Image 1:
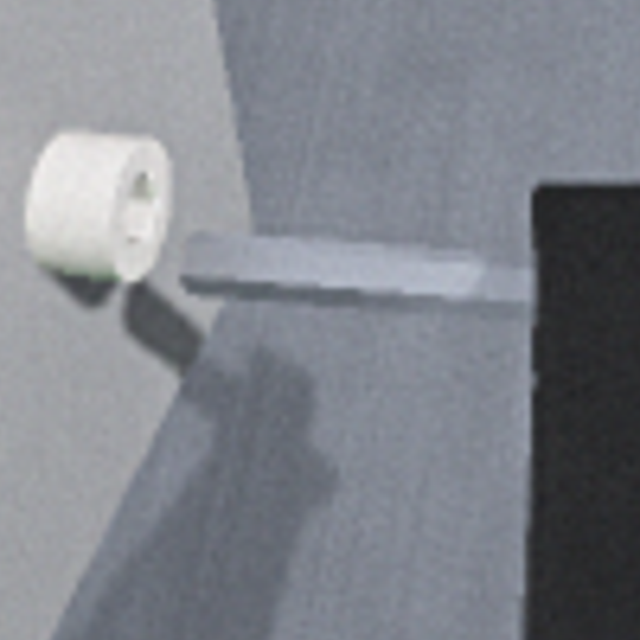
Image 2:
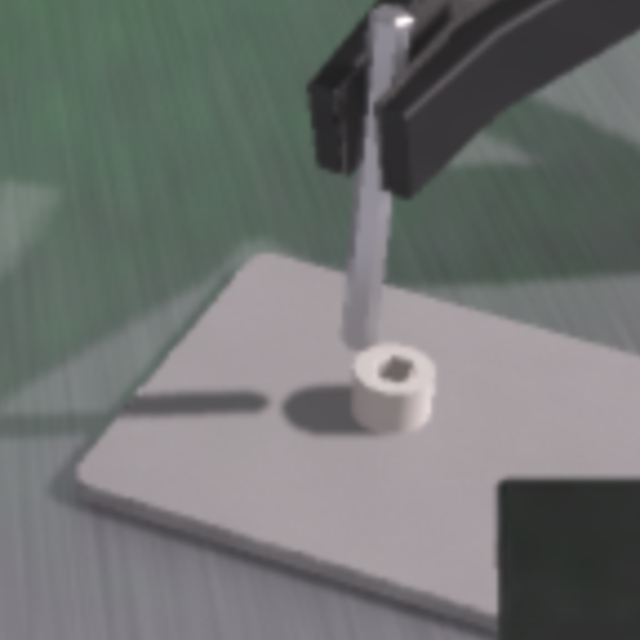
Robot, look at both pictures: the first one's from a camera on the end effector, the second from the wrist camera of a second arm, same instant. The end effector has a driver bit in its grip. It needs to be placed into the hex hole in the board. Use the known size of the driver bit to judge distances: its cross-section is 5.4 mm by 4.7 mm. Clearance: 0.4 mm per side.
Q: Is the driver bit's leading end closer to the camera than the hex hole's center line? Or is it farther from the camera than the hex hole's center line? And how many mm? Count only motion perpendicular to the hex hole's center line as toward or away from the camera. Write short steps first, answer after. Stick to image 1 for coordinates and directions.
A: Image 1: tip at [188, 262], hex hole at [141, 209]
Image 2: tip at [358, 342], hex hole at [394, 368]
Let g be the gap along the axis, d the offset away from image 1's camera, and s the offset downward in image 1
s ≈ 3.9 mm
In image 1 it looks 4.6 mm out along the axis: 0.91 g + 0.4 d - 0.01 s = 4.6
In image 2 it looks -5.7 mm across the axis (right is positive): -0.87 d - 0.49 s = -5.7
Solving: g = 3.2 mm, d = 4.4 mm
Answer: farther, 4.4 mm
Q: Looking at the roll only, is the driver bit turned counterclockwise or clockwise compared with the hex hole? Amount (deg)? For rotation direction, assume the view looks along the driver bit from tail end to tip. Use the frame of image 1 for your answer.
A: Hard to tell from this view: probably between 11° clockwise and 20° counterclockwise. A closer look or another angle would help.
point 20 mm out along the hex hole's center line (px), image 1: [366, 234]
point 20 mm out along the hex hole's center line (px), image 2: [407, 254]
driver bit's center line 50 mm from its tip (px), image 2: [387, 38]
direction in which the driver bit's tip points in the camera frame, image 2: [-0.12, 0.79, 0.60]
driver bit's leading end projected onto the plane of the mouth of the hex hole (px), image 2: [356, 359]
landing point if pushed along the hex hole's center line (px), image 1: [154, 258]
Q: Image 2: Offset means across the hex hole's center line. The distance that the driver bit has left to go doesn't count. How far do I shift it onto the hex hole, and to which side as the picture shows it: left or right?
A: 5.7 mm to the right
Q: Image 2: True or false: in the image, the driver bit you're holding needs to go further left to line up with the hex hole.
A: False
